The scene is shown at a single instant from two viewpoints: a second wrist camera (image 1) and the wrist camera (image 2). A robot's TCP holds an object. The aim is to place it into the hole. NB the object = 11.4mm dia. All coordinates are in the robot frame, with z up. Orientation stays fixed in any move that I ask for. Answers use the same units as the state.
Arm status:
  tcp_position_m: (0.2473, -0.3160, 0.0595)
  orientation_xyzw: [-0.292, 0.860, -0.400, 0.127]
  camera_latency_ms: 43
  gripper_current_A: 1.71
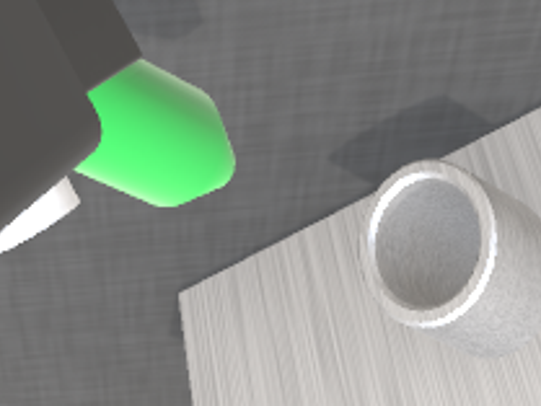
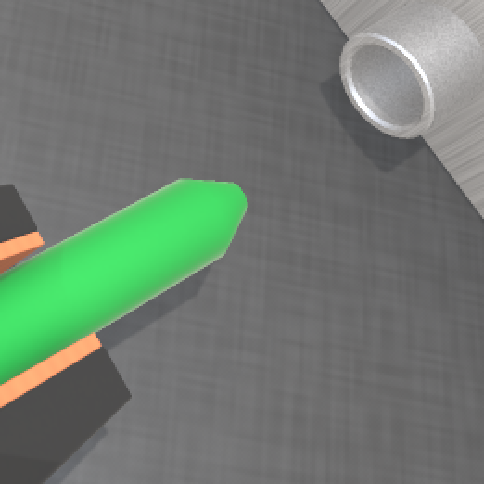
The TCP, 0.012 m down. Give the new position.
(0.2473, -0.3160, 0.0475)
